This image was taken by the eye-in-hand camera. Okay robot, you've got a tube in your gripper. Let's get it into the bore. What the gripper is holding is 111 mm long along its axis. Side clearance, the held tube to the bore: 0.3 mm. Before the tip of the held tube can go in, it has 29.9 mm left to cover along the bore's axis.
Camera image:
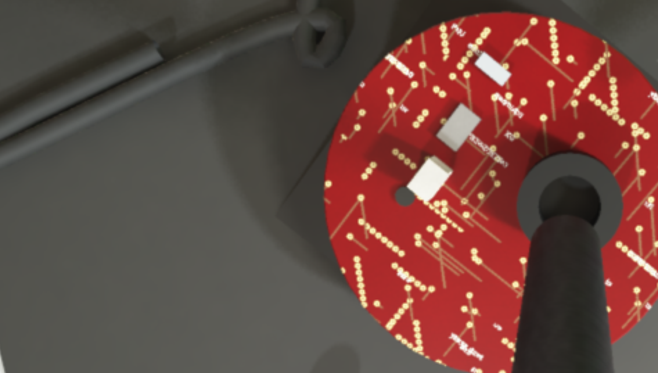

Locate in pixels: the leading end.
[565, 248]
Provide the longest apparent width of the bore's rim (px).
63 px
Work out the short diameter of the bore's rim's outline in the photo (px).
62 px
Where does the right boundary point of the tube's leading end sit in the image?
[601, 249]
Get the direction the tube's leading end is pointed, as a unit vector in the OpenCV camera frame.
[0.07, -0.36, 0.93]
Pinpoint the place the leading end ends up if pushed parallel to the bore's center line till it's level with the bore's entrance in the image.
[565, 224]
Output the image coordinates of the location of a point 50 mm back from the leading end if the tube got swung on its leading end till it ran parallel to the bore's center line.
[565, 318]
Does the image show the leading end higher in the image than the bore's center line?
No
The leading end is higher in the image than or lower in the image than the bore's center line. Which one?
Lower
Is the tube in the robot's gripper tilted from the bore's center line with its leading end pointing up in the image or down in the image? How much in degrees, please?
Up, 9°
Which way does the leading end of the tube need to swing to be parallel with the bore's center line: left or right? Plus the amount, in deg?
0°
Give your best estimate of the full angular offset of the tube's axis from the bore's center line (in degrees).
9°
